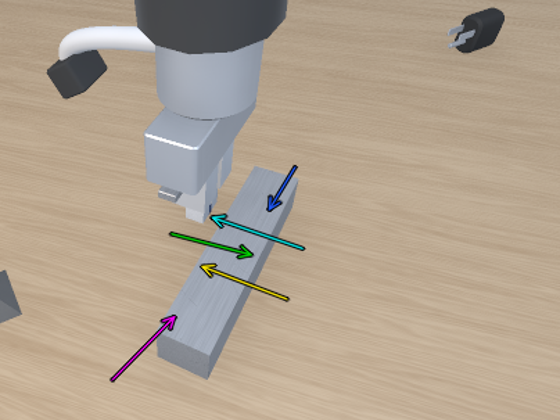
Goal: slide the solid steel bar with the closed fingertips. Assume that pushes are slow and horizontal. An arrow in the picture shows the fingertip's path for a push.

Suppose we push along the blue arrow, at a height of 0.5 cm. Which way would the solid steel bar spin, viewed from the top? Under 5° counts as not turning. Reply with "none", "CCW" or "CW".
none
